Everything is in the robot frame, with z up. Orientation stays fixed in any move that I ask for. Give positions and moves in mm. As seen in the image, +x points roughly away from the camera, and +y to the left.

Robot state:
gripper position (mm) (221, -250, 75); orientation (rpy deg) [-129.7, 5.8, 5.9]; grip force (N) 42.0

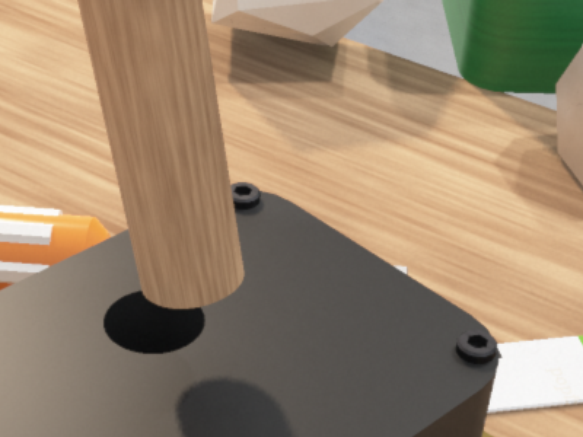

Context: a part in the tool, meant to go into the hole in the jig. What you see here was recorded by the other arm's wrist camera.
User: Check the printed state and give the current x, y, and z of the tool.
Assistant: (221, -250, 75)
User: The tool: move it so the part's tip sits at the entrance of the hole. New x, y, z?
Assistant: (226, -244, 63)
